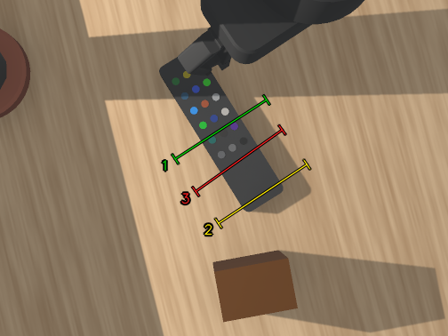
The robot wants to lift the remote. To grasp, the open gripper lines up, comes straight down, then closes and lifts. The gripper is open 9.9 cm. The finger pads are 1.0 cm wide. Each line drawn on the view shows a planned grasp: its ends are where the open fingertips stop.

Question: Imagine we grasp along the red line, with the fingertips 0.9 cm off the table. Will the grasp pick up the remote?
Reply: Yes
